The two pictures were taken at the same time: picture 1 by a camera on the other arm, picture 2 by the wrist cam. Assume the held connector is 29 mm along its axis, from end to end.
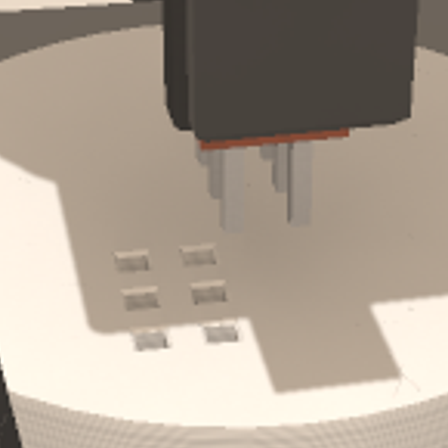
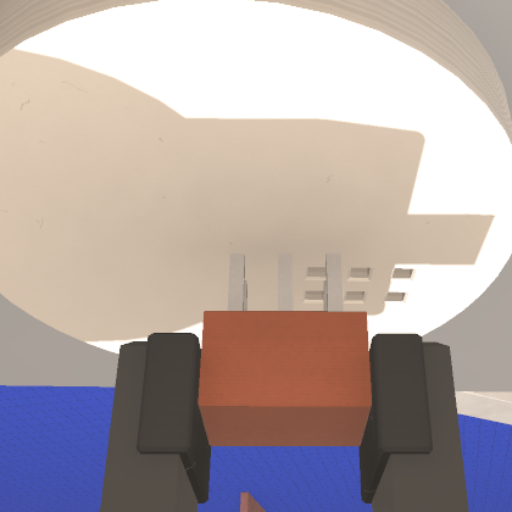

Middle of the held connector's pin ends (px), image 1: (252,190)
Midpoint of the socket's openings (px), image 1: (176,295)
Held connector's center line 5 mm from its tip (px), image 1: (252,153)
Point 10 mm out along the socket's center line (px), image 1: (174,221)
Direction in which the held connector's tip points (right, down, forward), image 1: [-0.01, 0.79, 0.61]
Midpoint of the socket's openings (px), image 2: (357,286)
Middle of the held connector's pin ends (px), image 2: (285,271)
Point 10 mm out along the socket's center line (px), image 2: (359,332)
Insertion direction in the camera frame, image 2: [0.00, -0.89, 0.45]
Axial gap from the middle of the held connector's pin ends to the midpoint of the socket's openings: 4.7 mm
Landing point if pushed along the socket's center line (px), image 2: (285,249)
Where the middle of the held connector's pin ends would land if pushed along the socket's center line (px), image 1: (251,223)
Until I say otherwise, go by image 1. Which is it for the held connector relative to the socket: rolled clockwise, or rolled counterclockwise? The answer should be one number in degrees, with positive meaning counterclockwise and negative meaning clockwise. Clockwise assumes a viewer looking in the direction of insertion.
2
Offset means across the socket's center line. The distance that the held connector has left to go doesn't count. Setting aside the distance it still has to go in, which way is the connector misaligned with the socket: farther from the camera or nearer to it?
Farther
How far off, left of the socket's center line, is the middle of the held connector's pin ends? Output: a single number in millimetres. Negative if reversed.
-9.1
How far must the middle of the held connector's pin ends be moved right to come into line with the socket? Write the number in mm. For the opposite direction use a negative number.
-9.1
